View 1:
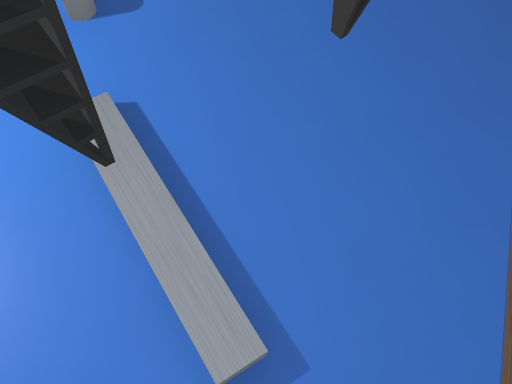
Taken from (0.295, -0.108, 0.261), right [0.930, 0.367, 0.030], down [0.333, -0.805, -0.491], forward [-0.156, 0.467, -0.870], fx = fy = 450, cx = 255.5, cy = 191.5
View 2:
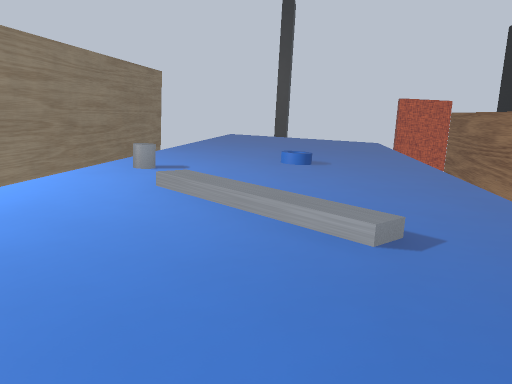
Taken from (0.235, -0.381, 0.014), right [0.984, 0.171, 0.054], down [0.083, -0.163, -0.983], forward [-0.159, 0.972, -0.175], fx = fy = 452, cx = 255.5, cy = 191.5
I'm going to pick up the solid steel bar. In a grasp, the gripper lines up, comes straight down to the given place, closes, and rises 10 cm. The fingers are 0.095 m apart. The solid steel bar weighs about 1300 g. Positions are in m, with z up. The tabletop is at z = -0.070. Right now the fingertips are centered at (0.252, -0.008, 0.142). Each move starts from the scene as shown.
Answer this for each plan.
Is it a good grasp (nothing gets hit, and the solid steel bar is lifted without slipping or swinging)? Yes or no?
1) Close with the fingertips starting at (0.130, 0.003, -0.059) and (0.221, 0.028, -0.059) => No
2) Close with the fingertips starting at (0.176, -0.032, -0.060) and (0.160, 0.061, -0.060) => No
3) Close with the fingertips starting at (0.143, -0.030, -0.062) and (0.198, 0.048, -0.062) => Yes
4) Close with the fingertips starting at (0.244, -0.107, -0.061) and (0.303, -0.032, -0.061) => No
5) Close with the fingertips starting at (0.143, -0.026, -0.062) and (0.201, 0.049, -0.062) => Yes
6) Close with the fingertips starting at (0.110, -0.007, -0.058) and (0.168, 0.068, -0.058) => No
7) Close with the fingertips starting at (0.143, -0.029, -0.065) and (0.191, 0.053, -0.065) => Yes
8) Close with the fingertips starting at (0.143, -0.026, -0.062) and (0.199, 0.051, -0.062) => Yes
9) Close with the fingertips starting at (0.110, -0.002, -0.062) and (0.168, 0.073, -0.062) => No
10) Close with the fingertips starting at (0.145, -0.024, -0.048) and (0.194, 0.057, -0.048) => No
